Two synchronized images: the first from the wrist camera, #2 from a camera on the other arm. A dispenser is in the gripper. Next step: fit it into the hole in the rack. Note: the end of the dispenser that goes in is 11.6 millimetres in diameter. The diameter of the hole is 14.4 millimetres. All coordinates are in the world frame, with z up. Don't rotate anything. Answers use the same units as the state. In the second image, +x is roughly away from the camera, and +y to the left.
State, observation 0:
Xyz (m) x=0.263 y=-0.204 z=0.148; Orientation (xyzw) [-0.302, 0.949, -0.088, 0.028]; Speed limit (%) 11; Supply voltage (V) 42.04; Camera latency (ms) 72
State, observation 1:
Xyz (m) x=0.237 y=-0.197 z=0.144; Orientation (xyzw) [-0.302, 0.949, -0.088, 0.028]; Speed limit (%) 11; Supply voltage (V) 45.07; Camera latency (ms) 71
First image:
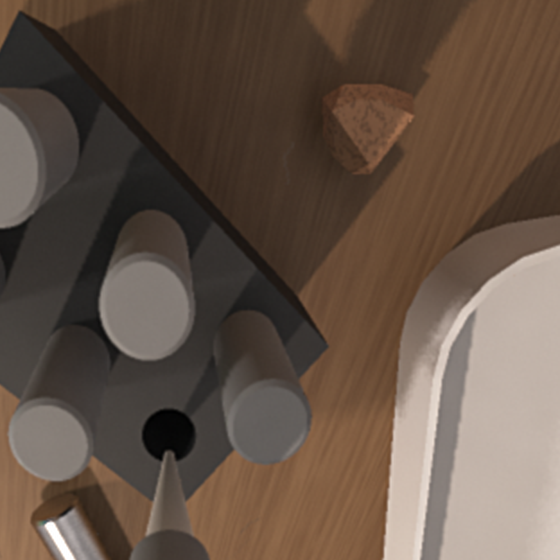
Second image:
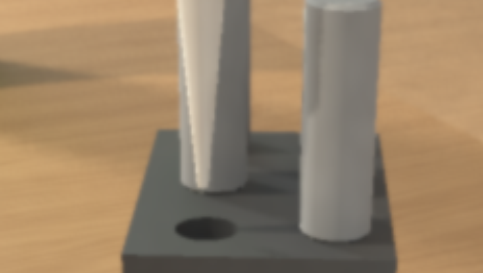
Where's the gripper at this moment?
x=0.237 y=-0.197 z=0.144
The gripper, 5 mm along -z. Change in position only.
x=0.000 y=0.000 z=-0.005
